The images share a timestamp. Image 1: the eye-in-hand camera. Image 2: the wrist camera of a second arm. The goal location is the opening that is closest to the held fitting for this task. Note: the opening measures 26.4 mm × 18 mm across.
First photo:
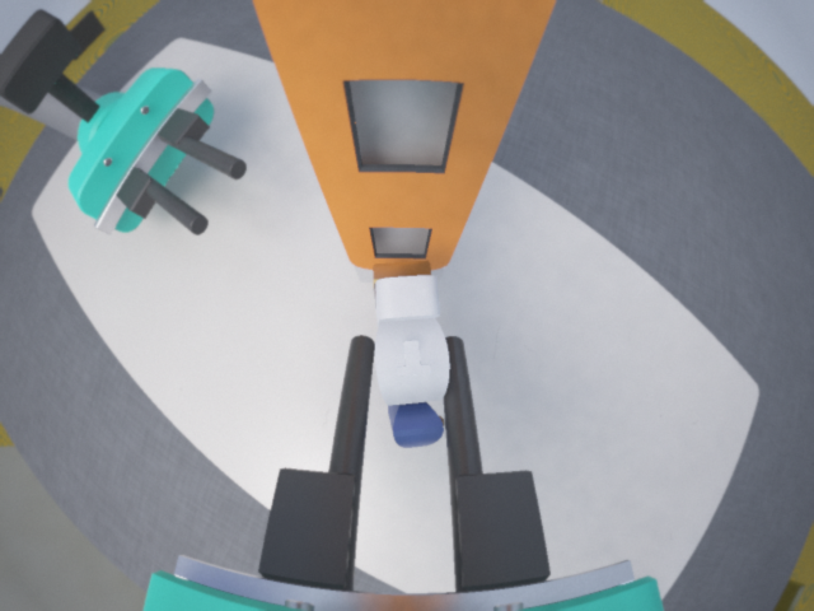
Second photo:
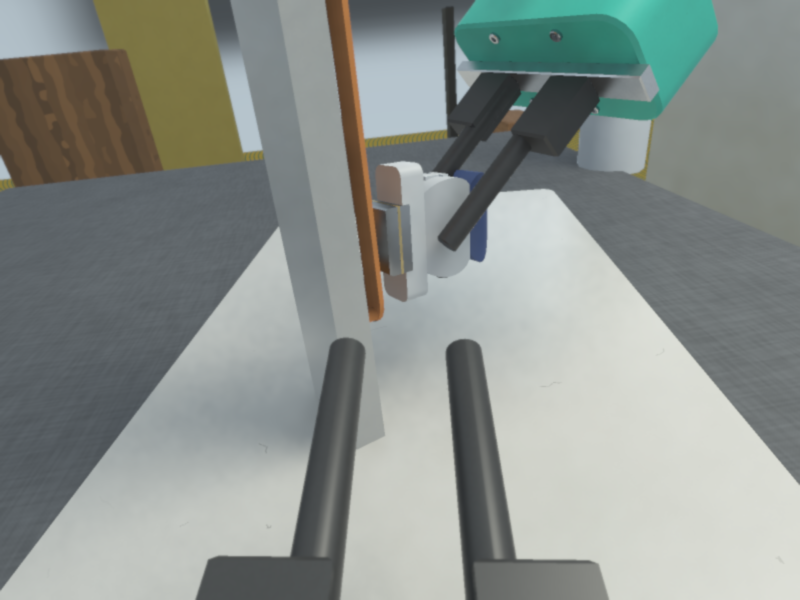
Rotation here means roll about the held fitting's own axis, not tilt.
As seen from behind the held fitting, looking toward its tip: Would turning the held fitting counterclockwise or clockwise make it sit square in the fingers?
counterclockwise

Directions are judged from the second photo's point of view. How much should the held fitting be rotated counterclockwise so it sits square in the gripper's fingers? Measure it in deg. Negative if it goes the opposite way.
-5.3

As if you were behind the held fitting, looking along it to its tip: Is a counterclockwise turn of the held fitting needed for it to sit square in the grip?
yes

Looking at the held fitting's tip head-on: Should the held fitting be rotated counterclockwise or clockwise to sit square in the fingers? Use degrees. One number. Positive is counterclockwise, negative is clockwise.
-5.3
